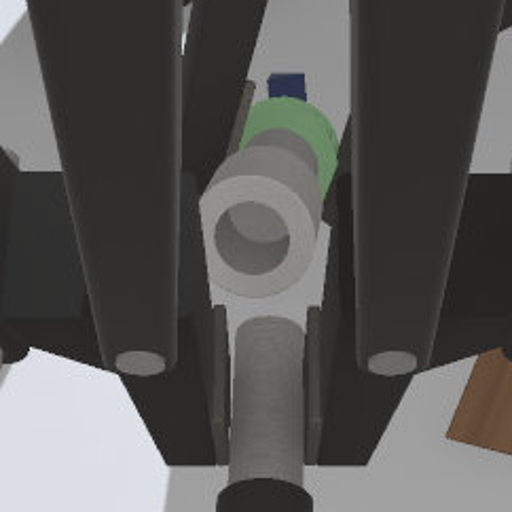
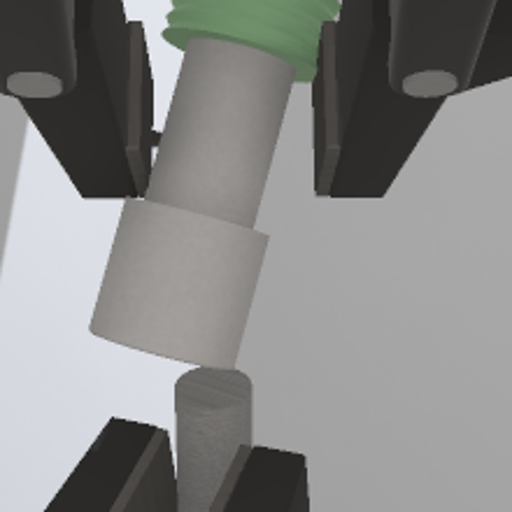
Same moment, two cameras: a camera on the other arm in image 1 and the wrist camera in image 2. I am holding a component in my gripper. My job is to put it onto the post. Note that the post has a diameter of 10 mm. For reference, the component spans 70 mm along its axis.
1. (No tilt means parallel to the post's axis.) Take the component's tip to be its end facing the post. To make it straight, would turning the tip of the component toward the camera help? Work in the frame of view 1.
No

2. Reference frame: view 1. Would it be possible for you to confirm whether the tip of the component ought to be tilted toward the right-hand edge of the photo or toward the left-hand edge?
It ought to be tilted toward the right-hand edge.

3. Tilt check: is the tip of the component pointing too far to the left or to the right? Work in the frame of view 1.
left

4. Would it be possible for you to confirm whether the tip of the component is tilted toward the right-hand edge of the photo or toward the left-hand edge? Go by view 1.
It is tilted toward the left-hand edge.

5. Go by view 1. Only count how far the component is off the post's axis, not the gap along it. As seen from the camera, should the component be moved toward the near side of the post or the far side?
far

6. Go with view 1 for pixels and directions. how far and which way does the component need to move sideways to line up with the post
3.1 mm right

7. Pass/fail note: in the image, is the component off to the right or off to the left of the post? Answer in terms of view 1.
Off to the left

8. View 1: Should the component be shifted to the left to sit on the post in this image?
No
